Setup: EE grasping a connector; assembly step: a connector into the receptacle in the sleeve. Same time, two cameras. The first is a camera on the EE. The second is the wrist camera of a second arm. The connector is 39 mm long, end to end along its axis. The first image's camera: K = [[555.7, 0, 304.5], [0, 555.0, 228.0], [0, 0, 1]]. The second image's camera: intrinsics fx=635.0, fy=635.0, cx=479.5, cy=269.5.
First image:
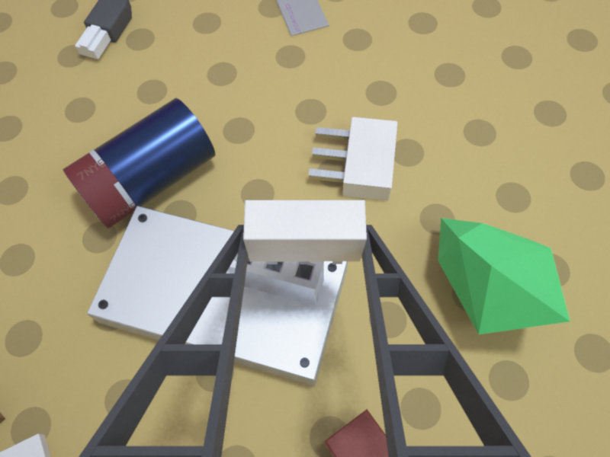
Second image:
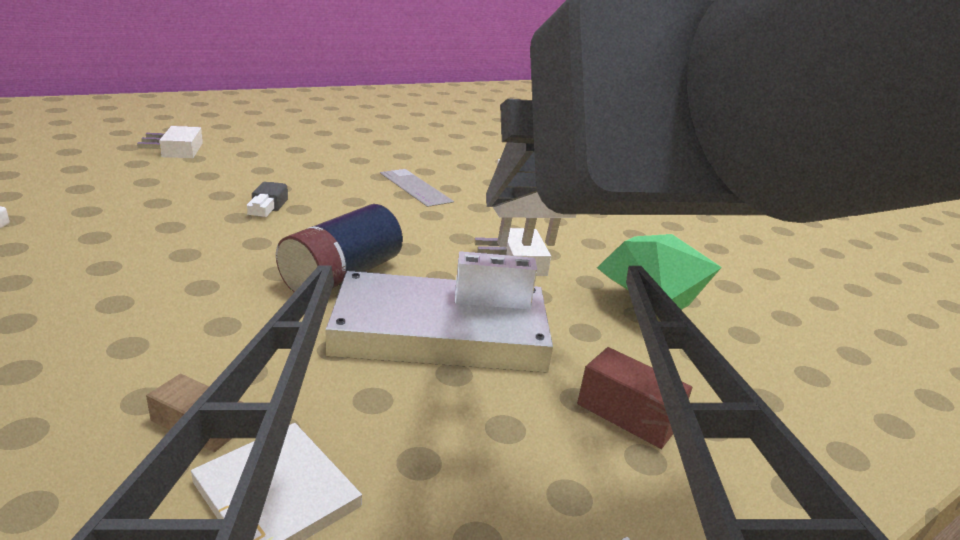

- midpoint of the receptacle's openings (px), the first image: (274, 262)
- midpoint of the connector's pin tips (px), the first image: (305, 259)
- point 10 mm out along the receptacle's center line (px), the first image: (272, 252)
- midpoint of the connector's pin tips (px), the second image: (526, 244)
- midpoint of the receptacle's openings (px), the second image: (497, 260)
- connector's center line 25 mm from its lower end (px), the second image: (536, 195)
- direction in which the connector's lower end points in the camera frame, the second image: [-0.15, 0.85, 0.50]
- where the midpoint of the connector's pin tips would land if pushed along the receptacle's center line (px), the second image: (523, 261)
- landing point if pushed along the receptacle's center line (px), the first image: (305, 268)

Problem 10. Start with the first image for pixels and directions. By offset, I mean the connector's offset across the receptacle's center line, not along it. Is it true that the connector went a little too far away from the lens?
No

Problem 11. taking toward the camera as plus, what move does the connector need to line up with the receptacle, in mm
-4.5 mm

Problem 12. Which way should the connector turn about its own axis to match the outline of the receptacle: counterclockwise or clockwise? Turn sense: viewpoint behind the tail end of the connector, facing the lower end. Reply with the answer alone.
clockwise

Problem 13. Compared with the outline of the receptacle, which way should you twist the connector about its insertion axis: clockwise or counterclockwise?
Twist it clockwise.

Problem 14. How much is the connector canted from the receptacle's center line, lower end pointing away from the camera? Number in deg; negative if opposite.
+4

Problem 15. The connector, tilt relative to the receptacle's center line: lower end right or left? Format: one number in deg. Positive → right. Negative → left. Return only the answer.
-1

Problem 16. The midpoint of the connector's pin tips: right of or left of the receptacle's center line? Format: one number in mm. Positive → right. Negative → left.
+11.5

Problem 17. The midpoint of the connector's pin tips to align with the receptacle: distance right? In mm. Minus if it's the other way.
-11.5

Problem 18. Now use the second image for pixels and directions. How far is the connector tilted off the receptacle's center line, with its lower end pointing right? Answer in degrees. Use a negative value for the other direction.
-3

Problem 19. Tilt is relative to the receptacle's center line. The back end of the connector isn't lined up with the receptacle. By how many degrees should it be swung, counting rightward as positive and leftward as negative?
-3°
